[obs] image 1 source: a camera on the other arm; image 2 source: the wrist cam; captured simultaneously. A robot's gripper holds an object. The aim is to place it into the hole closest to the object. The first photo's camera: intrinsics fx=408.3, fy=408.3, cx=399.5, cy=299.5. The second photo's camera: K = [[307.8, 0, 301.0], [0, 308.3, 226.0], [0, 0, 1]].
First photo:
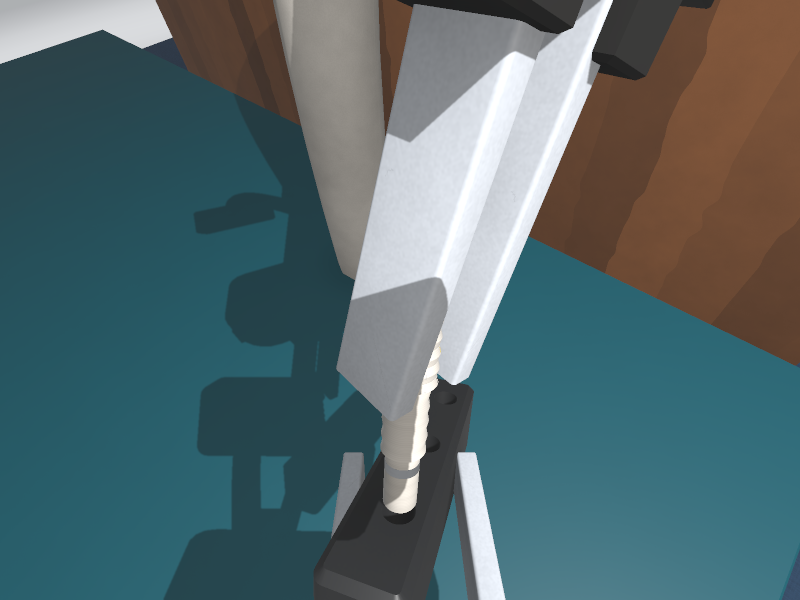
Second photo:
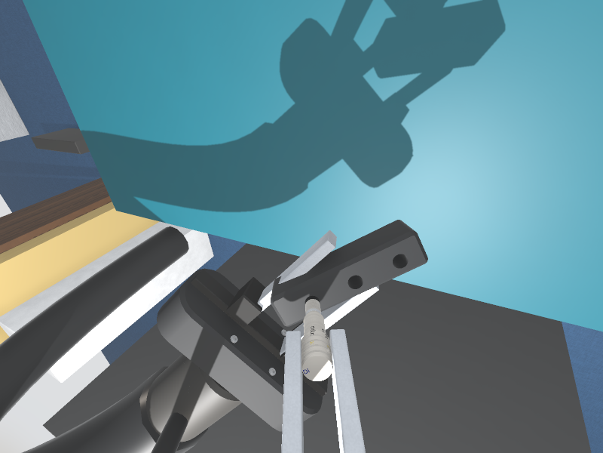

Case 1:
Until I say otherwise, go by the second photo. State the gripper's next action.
It's lined up and straight, so slide it straight in.
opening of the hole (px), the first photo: (398, 510)
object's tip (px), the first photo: (399, 500)
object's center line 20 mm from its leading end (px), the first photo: (404, 433)
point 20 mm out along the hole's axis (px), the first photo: (403, 444)
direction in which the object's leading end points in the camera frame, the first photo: [-0.05, 0.94, 0.33]
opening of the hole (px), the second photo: (312, 302)
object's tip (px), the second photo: (312, 305)
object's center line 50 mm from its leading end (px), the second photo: (317, 367)
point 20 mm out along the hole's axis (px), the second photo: (313, 321)
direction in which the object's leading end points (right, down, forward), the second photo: [0.00, -0.26, 0.96]
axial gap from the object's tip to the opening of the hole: 0.0032 m
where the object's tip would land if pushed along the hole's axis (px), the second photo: (312, 302)
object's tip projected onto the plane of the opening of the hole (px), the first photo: (398, 509)
